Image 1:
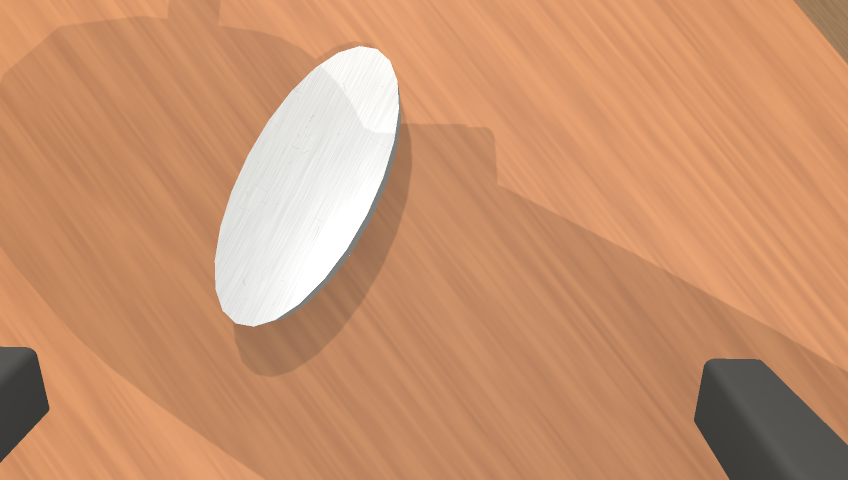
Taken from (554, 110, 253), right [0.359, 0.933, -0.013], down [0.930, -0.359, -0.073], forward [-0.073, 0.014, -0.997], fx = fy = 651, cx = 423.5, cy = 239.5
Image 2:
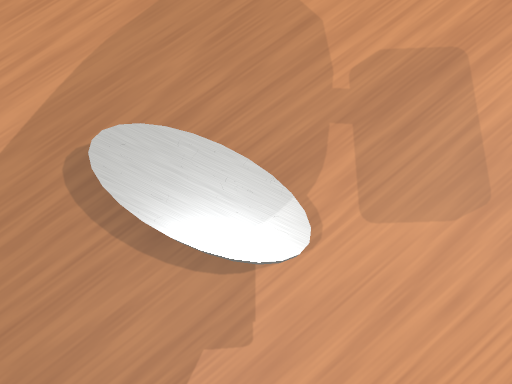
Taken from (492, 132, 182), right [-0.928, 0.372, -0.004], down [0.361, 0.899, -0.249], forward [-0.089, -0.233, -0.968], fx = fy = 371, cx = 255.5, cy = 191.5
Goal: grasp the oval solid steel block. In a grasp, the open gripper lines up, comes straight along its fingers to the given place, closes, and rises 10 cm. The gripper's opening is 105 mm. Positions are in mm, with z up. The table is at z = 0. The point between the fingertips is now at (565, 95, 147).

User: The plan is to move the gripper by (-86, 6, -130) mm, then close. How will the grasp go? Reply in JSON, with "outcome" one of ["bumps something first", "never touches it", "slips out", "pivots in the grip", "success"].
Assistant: {"outcome": "slips out"}

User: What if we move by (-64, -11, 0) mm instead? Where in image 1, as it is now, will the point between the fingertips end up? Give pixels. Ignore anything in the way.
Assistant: (171, 47)

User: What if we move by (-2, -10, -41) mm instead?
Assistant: (339, 365)
